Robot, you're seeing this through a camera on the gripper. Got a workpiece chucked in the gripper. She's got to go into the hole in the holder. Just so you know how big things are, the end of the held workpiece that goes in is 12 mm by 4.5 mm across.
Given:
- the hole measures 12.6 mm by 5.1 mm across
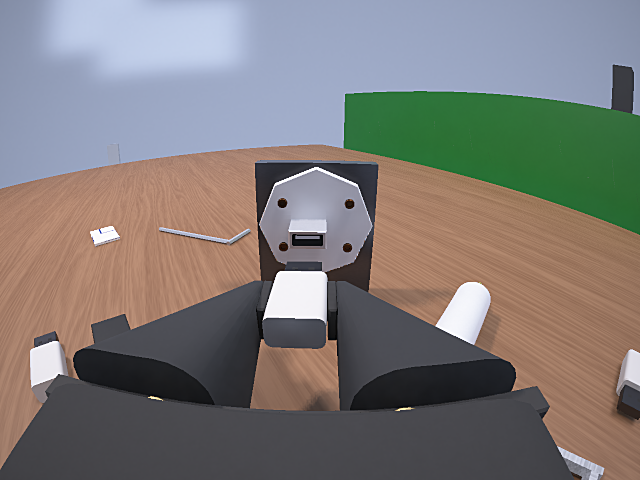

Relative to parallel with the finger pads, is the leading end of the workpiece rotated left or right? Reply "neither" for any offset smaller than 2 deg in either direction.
neither

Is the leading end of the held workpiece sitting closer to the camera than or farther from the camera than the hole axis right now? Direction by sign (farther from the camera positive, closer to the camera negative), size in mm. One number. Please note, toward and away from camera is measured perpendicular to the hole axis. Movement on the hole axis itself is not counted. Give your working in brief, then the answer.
Leading end at (304, 267), hole at (307, 240)
Gap along the axis ≈ 21.3 mm
Pushed straight in, it lands at (306, 243)
Its miss has a component of 3.0 px farther from the camera
Scale that way ≈ 2.3 px/mm
Offset = 3.0 / 2.3 = 1.3 mm
So: 1.3

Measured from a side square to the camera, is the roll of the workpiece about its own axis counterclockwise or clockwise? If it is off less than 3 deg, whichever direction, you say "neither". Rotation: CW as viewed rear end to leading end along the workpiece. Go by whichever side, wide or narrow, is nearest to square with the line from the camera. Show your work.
Across its leading end, its midline runs from (287, 266) to (322, 267)
Square to the camera, that would run from (287, 264) to (321, 269)
So it's rolled about 9° counterclockwise
So: Counterclockwise

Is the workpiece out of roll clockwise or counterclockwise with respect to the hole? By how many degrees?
Counterclockwise, 1 deg

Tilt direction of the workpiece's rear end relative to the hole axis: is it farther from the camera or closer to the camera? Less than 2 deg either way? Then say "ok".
ok
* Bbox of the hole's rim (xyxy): [291, 234, 323, 246]
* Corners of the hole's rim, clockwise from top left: (291, 234), (323, 234), (323, 246), (292, 245)
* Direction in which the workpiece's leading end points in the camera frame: [0.03, -0.36, 0.93]
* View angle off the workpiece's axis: 26 deg
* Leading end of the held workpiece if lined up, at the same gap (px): (305, 263)
